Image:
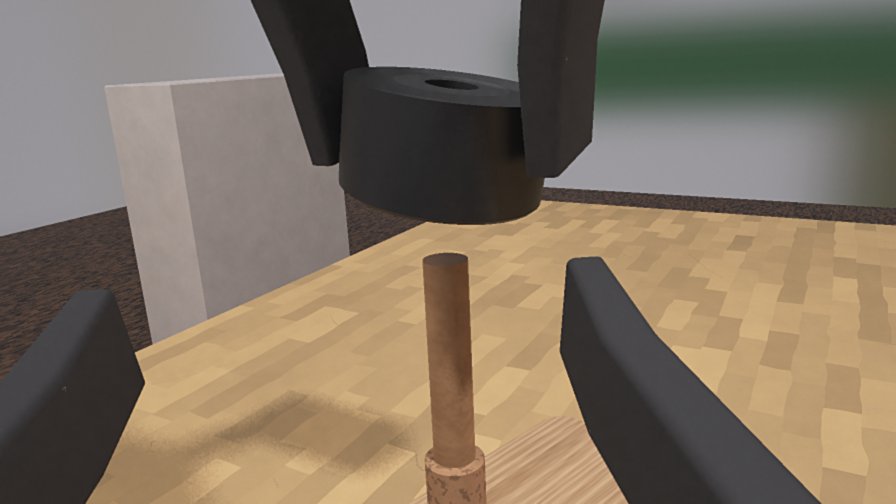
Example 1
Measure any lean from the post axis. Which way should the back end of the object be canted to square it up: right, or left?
It should be canted left.

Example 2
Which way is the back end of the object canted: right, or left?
It's canted right.

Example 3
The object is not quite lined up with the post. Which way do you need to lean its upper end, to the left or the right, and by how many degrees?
To the left, 9°

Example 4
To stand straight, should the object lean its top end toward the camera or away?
away

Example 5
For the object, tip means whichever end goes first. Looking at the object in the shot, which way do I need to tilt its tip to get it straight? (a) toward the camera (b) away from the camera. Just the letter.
a
